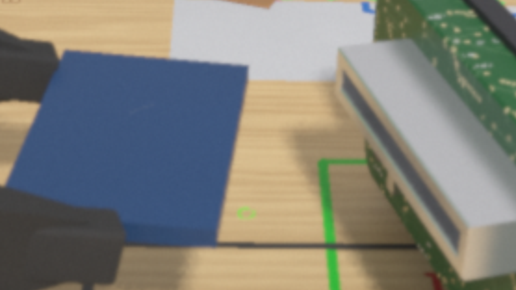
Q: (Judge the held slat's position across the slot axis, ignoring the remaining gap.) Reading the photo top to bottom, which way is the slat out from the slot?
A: Toward the top
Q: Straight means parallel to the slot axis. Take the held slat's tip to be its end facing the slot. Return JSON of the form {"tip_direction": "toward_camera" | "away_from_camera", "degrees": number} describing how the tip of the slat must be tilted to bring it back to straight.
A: {"tip_direction": "away_from_camera", "degrees": 18}
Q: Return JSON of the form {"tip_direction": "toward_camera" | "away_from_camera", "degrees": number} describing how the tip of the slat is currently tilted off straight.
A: {"tip_direction": "toward_camera", "degrees": 18}
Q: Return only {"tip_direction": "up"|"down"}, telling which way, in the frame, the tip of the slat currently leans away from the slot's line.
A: {"tip_direction": "down"}
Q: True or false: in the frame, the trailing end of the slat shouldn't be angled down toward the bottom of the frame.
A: False
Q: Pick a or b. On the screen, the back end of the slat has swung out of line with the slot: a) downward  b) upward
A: b
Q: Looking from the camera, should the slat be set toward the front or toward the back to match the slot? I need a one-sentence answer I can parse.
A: It should be set toward the front.
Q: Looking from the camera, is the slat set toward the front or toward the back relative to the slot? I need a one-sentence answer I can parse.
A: It is set toward the back.
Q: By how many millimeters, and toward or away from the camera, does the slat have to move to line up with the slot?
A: 9 mm toward the camera.
